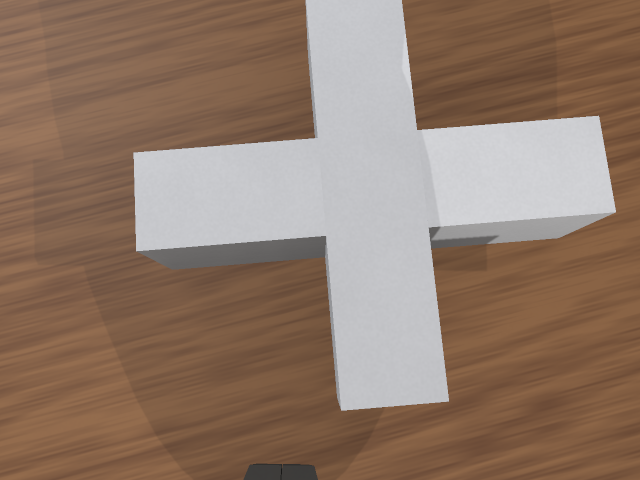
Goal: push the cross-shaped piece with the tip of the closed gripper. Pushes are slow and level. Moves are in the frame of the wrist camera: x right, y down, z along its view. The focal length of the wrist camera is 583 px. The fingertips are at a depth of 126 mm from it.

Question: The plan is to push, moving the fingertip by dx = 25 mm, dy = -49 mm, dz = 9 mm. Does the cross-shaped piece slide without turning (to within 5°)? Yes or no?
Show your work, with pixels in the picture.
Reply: The push goes from (283, 474) to (394, 246).
In the picture, it goes mostly up.
The center of mass is at (366, 199). Projected to the push's height, it's at (369, 192).
The push's line passes right of the center of mass.
Pushing up, right of the center of mass, turns it counterclockwise.
Answer: No
